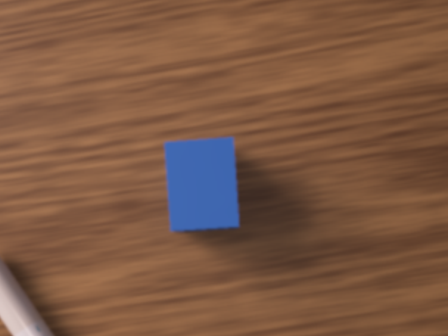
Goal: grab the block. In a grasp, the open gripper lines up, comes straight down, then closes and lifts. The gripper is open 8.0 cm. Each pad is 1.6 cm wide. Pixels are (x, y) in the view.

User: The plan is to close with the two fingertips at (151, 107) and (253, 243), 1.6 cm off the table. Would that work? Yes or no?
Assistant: Yes
